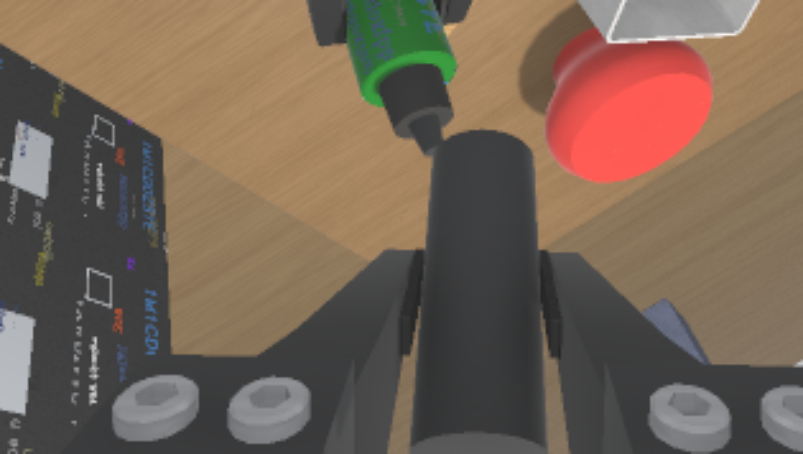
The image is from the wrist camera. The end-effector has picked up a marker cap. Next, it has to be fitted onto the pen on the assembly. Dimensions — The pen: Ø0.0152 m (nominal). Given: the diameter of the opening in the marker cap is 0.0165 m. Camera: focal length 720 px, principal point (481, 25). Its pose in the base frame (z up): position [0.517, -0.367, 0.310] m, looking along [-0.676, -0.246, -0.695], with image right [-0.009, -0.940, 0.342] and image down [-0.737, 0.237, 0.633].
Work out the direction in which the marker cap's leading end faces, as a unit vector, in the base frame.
[0.01, -0.36, -0.93]

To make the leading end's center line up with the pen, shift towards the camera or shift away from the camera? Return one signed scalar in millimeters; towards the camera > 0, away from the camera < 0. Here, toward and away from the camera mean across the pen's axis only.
-18

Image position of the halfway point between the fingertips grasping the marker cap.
(481, 265)

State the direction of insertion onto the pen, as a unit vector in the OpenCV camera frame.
[-0.33, -0.79, 0.51]

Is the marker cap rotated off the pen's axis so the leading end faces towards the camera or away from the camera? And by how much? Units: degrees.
away, 16.8°

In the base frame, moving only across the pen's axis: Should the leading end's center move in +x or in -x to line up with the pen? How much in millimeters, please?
-x, 19 mm

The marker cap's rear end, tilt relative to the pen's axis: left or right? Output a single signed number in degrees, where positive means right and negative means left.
-18.1

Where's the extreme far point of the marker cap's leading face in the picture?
(487, 189)

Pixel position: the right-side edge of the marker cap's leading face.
(533, 155)

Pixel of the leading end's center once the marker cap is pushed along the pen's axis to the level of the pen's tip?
(461, 103)

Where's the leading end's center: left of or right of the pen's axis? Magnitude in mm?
right, 9 mm

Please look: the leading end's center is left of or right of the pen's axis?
right

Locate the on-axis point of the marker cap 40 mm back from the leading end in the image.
(479, 384)

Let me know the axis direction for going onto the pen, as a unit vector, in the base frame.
[0.24, 0.00, -0.97]

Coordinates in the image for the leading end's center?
(483, 160)

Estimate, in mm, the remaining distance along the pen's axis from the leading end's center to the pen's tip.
13 mm

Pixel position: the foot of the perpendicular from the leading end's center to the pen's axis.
(452, 205)

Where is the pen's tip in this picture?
(434, 151)
